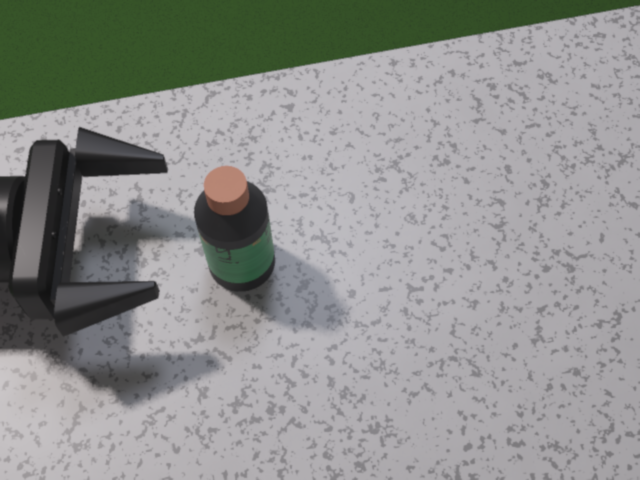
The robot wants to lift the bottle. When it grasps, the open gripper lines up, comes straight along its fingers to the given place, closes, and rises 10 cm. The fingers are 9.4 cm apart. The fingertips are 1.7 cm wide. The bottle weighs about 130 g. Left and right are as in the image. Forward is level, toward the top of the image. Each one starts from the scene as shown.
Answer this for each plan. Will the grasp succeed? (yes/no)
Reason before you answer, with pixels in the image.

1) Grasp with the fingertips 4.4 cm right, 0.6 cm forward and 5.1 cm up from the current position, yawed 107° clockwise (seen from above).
Open fingertips: (148, 160) and (286, 191)
Their height above the table: 11.3 cm
Way in: clear.
The fingers overlap it by 1.2 cm from their tips.
Width at the pads: 2.6 cm
Once gripped, the pads press on it about 10° from head-on.
Weight: about 130 g
Center of mass: (235, 231)
The pads can hold that.
Answer: yes

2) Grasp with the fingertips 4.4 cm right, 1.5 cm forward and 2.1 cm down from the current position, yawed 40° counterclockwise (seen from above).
Open fingertips: (190, 178) and (271, 262)
Their height above the table: 4.2 cm
Way in: clear.
The fingers overlap it by 3.0 cm from their tips.
Width at the pads: 5.0 cm
Once gripped, the pads press on it head-on.
Weight: about 130 g
Center of mass: (235, 231)
The pads can hold that.
Answer: yes

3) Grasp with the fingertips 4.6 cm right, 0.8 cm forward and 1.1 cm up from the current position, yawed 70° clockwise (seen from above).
Open fingertips: (161, 227) and (291, 182)
Their height above the table: 7.4 cm
Way in: clear.
The fingers overlap it by 1.9 cm from their tips.
Width at the pads: 4.8 cm
Once gripped, the pads press on it about 15° from head-on.
Weight: about 130 g
Center of mass: (235, 231)
The pads can hold that.
Answer: yes

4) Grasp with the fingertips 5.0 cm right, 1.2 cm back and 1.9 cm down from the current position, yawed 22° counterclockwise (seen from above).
Open fingertips: (214, 199) and (261, 307)
Their height above the table: 4.3 cm
Way in: clear.
The fingers overlap it by 2.1 cm from their tips.
Width at the pads: 4.8 cm
Once gripped, the pads press on it about 10° from head-on.
Weight: about 130 g
Center of mass: (235, 231)
The pads can hold that.
Answer: yes
